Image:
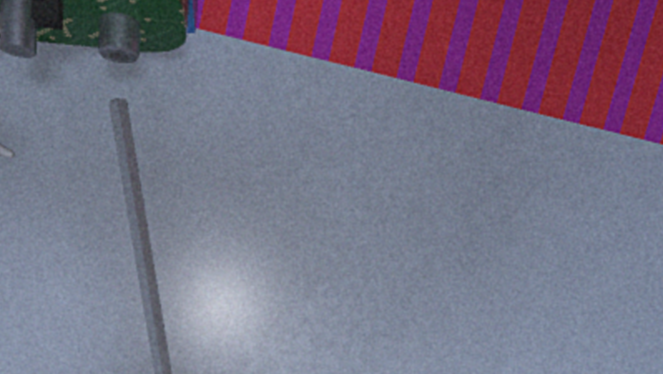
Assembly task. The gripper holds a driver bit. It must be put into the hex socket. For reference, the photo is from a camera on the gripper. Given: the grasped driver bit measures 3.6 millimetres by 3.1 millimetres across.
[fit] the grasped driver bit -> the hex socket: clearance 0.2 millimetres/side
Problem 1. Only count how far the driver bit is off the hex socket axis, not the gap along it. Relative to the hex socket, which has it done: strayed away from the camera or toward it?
away
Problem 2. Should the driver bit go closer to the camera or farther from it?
Closer
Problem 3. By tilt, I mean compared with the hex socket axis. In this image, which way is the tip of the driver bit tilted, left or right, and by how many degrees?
Left, 13 degrees
